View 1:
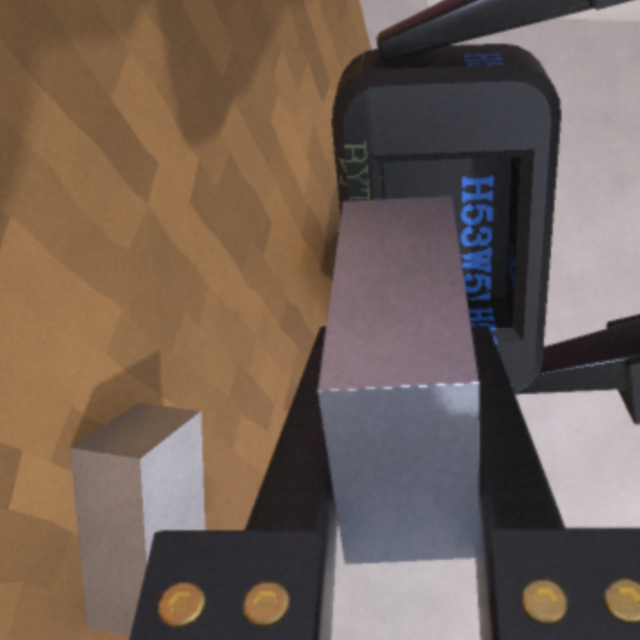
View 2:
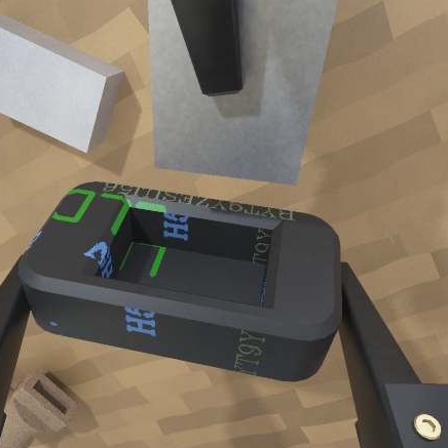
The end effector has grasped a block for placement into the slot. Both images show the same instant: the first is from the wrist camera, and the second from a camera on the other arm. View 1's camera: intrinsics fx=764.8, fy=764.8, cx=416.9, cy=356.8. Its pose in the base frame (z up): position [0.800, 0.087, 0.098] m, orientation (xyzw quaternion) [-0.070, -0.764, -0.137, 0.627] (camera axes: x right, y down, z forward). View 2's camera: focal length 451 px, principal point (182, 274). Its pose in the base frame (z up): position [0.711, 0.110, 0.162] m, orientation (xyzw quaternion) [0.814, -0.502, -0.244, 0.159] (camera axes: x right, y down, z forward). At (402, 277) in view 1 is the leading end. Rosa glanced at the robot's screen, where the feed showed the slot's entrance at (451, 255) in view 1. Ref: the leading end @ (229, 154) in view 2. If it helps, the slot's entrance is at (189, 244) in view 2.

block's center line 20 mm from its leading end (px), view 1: (403, 349)
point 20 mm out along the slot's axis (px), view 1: (458, 312)
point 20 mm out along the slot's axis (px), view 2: (193, 164)
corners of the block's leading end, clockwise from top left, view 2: (173, 128), (298, 142), (296, 185), (154, 167)
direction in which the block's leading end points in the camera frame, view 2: [-0.01, 0.70, 0.71]
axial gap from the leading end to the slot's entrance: 17.8 mm
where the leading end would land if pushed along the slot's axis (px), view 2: (221, 223)
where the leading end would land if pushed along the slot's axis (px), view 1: (401, 228)
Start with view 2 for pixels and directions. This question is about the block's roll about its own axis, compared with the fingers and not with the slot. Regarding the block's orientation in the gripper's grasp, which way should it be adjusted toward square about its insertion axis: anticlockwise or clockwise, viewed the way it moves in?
Clockwise
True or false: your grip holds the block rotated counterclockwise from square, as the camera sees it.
True
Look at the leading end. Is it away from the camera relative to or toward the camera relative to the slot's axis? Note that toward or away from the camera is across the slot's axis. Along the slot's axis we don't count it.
away
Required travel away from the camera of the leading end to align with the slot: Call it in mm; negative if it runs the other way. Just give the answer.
-8.0
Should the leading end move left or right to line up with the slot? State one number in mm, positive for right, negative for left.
-6.8
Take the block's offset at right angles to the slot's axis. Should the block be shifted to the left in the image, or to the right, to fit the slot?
It should be shifted to the left.
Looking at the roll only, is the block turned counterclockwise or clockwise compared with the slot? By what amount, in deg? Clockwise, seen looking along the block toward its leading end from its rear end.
1° counterclockwise
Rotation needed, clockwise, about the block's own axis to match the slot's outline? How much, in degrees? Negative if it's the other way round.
1
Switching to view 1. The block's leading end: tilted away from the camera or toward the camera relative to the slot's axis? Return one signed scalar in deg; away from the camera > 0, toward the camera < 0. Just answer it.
-1
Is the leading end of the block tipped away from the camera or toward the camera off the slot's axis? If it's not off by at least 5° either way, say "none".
none
